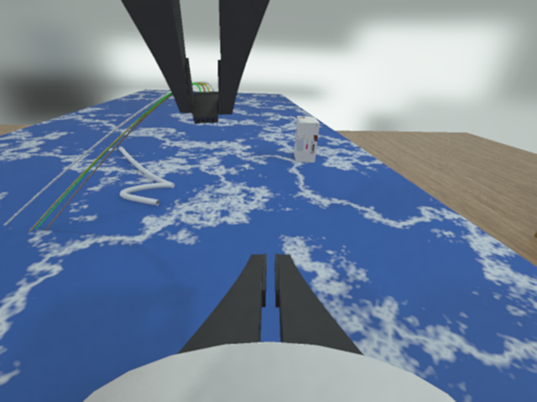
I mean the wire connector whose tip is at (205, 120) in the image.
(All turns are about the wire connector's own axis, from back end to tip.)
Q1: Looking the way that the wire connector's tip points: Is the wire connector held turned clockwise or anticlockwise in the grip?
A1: clockwise
